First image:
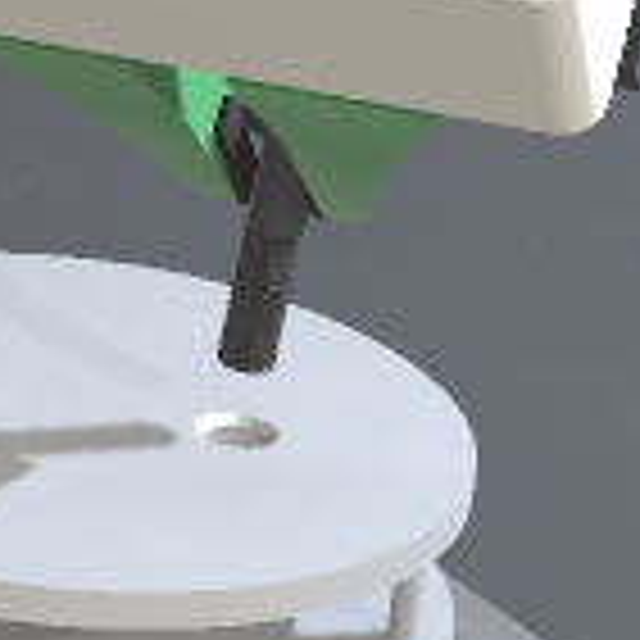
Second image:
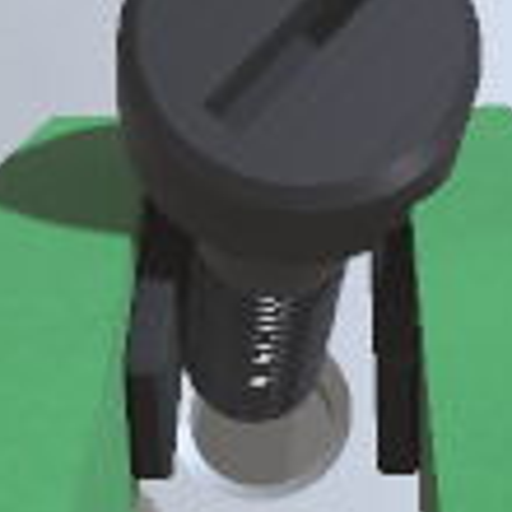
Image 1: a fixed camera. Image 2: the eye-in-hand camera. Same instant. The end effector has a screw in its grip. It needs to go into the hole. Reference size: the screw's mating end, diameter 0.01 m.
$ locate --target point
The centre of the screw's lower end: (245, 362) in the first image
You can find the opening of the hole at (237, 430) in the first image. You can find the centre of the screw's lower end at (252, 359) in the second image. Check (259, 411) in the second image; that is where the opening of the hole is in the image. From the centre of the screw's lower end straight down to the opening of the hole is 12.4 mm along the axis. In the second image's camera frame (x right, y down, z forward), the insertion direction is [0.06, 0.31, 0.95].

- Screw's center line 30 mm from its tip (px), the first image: (282, 197)
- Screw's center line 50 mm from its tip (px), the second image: (300, 43)
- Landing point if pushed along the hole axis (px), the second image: (260, 411)
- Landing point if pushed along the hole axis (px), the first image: (237, 430)
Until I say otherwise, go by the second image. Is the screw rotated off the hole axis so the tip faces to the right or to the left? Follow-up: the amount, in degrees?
Left, 5°
